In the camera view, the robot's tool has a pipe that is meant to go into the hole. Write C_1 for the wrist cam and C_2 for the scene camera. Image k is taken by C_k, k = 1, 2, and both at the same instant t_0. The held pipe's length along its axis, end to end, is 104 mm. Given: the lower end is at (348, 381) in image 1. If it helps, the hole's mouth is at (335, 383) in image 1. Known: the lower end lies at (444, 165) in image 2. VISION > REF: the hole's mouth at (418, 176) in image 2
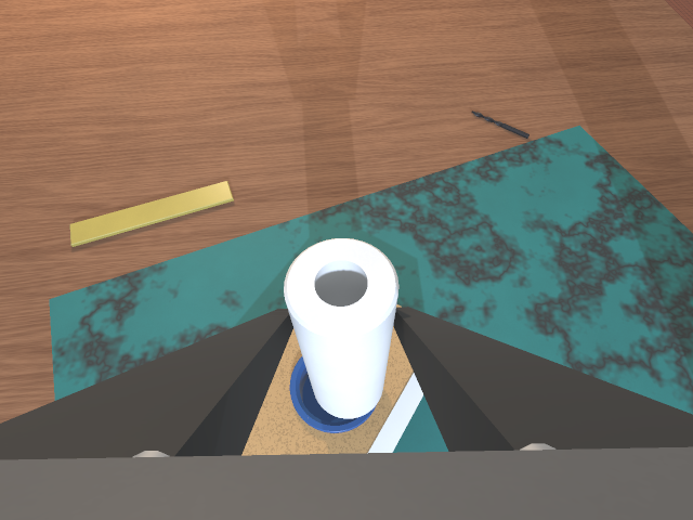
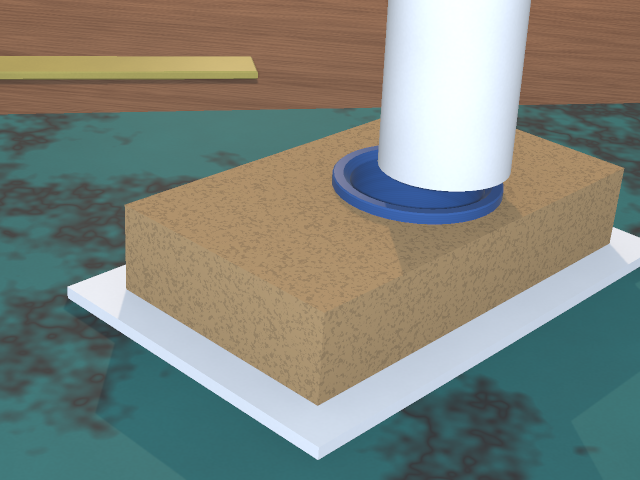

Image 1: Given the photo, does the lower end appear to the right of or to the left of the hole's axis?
right
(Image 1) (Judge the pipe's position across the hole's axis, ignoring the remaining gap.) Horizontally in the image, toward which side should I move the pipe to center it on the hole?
The left.
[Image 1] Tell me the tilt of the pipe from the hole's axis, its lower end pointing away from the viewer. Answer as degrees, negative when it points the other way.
-2
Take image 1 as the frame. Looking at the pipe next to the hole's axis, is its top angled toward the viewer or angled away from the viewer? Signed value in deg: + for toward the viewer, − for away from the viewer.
-2
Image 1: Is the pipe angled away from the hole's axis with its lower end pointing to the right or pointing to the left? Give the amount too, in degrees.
right, 1°
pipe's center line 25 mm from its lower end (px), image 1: (346, 365)
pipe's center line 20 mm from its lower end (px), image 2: (450, 97)
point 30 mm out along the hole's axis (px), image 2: (428, 76)
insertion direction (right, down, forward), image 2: [-0.06, 0.89, 0.45]
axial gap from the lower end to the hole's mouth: 4.6 mm
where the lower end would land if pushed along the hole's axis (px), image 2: (442, 180)
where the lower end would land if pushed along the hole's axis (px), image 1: (348, 384)
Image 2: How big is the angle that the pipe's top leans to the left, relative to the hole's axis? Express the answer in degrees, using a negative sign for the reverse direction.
1
